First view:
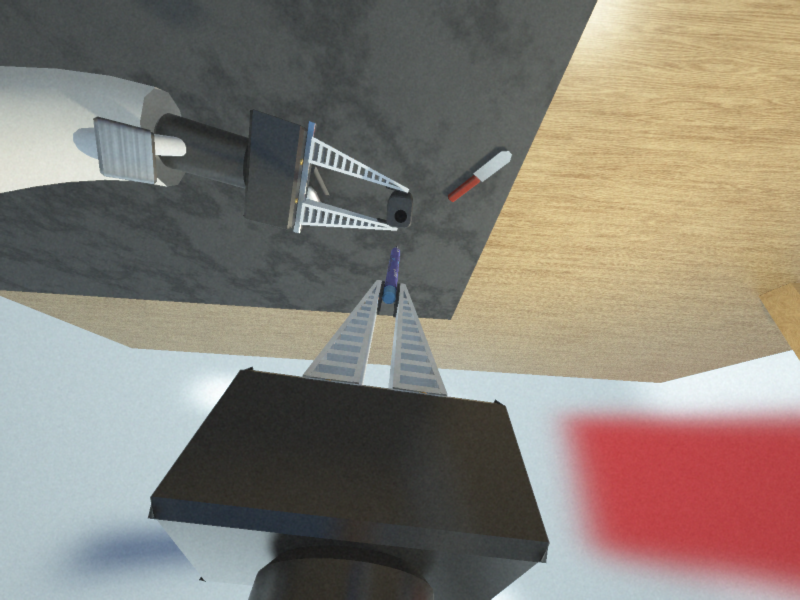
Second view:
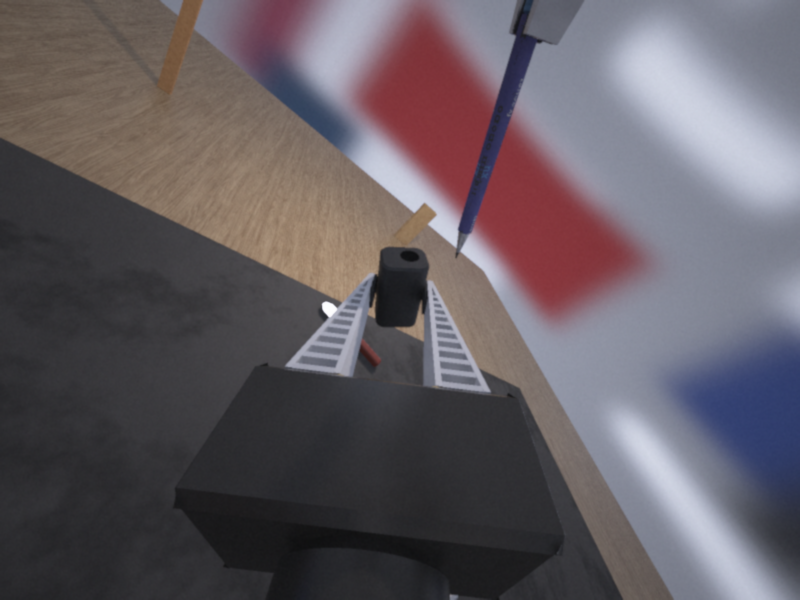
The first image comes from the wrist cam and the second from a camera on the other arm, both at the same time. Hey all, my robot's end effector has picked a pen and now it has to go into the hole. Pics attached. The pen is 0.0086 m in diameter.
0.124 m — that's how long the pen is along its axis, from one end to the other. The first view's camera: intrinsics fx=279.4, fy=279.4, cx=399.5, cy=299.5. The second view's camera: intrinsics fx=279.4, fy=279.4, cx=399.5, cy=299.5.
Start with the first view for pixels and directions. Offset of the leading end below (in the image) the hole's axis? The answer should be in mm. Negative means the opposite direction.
30.0

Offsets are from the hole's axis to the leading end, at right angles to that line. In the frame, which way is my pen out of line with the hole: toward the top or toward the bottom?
bottom
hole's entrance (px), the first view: [400, 216]
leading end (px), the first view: [396, 246]
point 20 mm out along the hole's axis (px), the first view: [400, 220]
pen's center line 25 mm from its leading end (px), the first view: [395, 253]
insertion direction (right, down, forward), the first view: [0.03, -0.44, 0.90]
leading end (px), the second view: [455, 258]
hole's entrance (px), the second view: [409, 256]
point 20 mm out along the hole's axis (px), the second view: [415, 227]
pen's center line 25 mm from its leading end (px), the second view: [467, 223]
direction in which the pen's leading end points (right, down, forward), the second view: [-0.13, 0.72, 0.68]
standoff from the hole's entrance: 0.9 mm
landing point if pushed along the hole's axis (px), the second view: [455, 259]
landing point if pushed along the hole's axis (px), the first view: [396, 246]
